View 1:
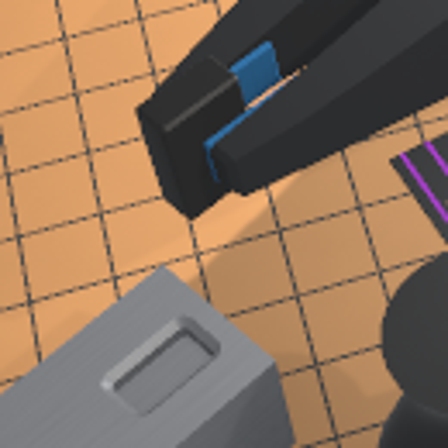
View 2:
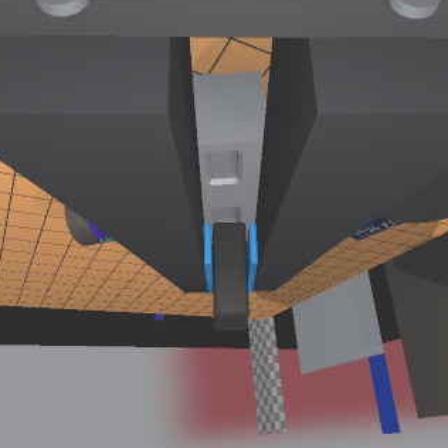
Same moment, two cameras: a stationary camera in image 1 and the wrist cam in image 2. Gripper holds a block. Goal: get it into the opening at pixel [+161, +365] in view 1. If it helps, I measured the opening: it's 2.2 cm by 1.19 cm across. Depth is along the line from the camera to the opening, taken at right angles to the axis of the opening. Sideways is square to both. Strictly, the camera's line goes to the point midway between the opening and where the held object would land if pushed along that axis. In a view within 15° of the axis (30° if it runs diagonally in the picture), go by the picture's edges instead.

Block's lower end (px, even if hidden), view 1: [214, 184]
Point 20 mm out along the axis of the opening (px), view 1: [146, 315]
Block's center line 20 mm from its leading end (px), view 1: [196, 125]
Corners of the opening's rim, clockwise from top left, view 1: [107, 382], [182, 320], [215, 349], [140, 412]
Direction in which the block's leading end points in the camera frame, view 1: [0.06, 0.74, 0.67]
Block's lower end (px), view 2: [228, 234]
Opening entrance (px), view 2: [224, 168]
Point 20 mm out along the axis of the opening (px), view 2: [227, 209]
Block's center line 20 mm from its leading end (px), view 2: [230, 290]
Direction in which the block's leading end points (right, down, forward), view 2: [-0.04, -0.93, 0.37]
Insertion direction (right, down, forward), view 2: [-0.09, -0.93, 0.37]
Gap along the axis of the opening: 42.8 mm
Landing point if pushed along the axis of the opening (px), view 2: [220, 132]
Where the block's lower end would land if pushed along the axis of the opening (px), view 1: [242, 295]
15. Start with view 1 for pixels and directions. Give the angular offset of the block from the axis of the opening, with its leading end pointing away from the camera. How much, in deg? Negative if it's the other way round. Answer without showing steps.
-3
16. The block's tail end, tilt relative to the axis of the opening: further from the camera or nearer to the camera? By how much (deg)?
Further, 3°
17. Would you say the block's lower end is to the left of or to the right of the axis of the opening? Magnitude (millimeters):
Right, 22.0 mm
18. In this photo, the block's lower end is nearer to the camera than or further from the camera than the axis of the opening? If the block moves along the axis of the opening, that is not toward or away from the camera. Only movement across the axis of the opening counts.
Further
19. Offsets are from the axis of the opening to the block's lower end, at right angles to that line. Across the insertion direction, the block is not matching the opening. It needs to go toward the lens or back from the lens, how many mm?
Toward the lens, 12.0 mm.
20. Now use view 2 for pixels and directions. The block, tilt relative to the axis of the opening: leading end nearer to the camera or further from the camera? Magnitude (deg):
0°
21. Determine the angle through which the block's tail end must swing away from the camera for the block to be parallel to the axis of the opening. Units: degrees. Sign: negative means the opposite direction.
0
